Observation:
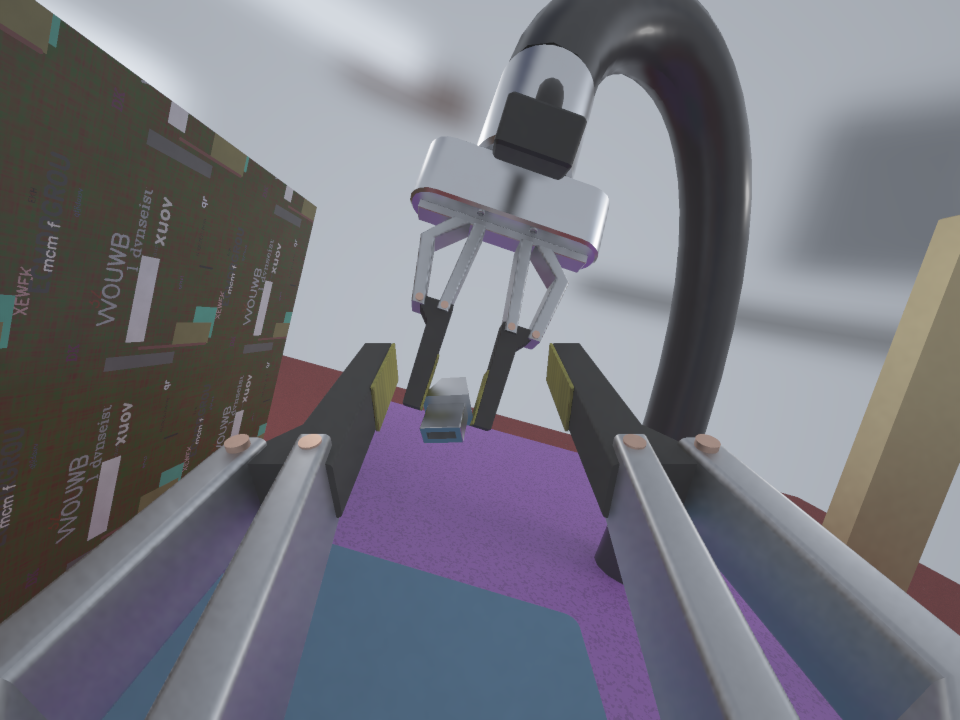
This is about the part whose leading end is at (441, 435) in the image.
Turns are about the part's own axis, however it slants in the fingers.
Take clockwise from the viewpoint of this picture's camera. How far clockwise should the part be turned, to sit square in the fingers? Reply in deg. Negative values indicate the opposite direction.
25
